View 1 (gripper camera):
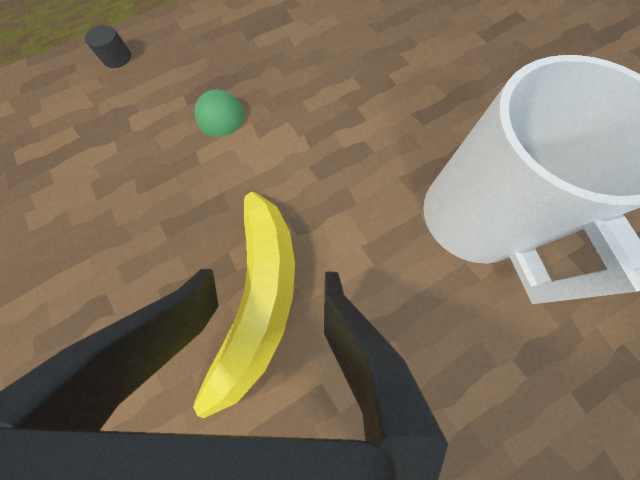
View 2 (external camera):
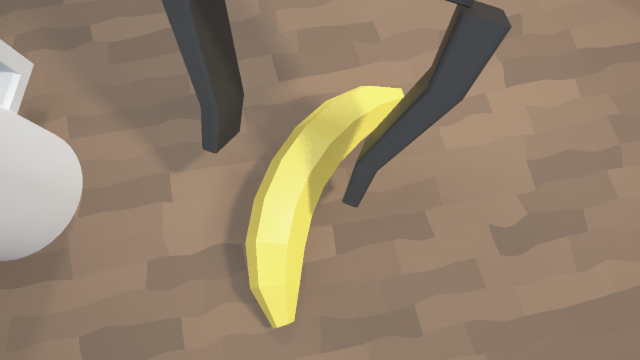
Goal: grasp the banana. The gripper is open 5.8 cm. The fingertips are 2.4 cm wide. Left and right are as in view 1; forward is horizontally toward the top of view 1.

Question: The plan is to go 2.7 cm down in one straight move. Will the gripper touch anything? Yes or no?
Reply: Yes
